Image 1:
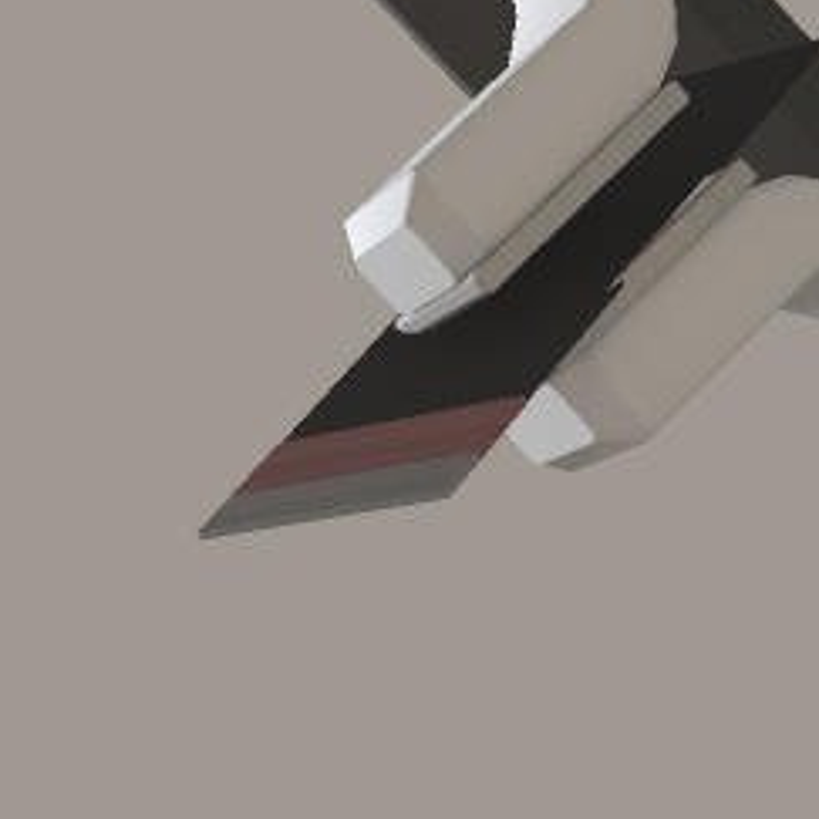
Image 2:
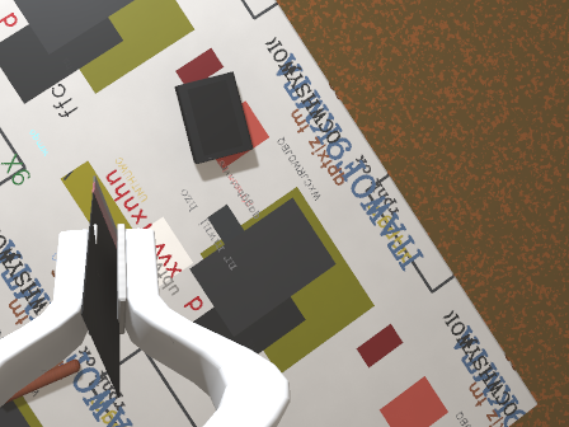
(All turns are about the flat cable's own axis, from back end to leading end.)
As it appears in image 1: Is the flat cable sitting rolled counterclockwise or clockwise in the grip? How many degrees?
Clockwise, 20 degrees
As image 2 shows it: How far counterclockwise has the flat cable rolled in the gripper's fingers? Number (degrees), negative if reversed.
20
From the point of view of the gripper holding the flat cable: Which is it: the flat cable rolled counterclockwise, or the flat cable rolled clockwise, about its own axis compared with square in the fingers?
Counterclockwise
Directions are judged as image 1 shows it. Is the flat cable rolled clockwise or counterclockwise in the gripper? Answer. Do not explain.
Clockwise
